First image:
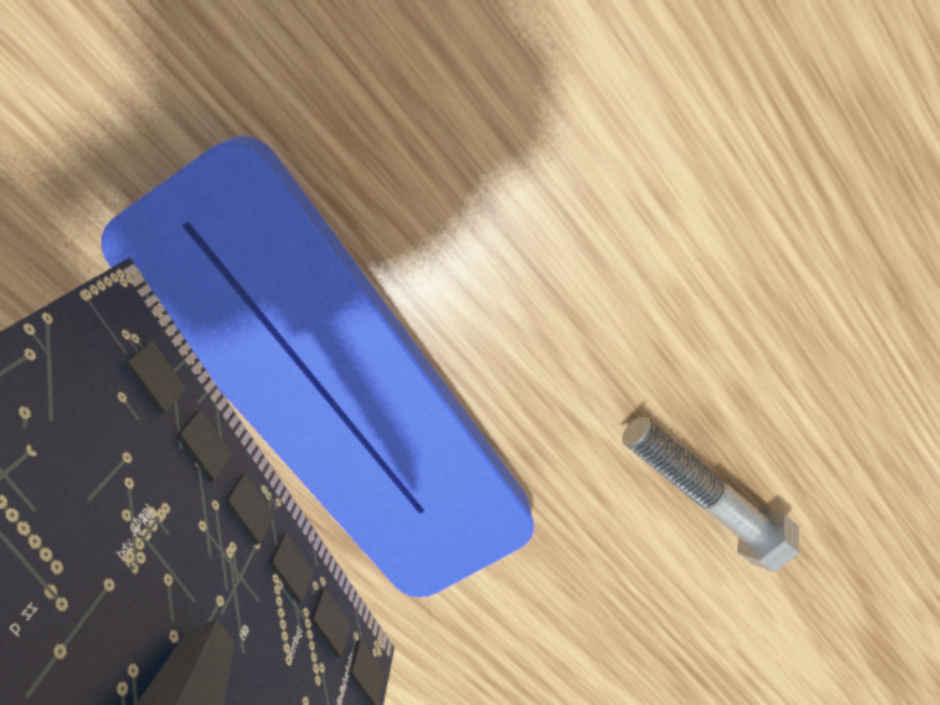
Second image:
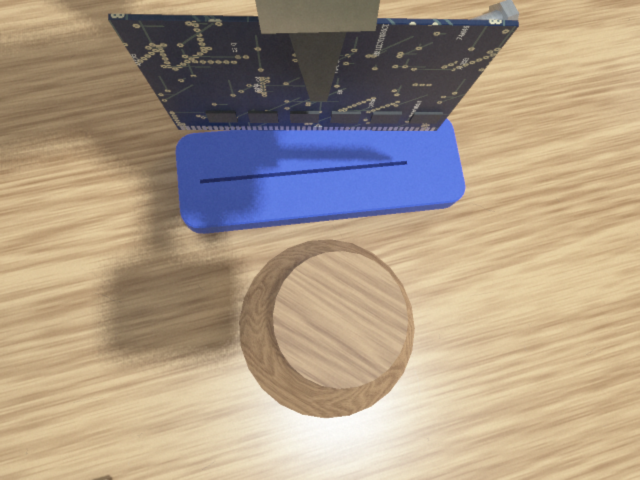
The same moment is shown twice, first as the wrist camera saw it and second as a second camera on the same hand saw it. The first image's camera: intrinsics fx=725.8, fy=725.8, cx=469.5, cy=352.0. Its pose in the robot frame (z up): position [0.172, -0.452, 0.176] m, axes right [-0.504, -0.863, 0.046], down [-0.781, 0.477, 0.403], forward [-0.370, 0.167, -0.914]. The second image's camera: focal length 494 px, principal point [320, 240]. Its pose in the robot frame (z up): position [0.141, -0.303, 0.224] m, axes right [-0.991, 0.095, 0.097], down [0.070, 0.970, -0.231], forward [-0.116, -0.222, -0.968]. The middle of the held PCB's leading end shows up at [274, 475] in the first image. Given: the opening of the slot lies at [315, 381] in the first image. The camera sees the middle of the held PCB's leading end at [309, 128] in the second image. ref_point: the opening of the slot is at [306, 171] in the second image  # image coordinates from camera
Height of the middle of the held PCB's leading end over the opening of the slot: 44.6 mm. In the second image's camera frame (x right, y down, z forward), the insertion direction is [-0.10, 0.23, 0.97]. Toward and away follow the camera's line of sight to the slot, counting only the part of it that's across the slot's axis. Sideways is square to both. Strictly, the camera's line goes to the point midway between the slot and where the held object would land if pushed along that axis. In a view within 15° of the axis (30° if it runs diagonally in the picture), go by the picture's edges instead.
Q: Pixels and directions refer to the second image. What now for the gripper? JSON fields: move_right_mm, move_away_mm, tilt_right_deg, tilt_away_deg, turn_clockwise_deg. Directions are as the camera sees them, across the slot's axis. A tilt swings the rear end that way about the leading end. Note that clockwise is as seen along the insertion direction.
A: {"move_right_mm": 1.9, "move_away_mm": 0.6, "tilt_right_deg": 2, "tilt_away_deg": 6, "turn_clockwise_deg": -6}
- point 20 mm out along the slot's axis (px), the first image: [301, 420]
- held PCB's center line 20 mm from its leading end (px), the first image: [238, 541]
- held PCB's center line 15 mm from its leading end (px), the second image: [310, 112]
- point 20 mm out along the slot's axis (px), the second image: [309, 154]
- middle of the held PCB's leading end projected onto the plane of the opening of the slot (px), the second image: [301, 172]
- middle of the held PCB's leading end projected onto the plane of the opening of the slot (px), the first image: [310, 376]

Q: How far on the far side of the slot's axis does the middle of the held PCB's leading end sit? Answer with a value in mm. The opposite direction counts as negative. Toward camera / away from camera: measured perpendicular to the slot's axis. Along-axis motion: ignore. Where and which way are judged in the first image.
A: -1.1
